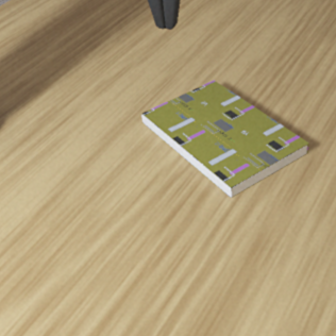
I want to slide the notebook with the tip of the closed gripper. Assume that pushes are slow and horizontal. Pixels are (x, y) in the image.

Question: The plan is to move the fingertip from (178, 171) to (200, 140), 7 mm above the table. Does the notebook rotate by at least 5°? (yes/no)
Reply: yes
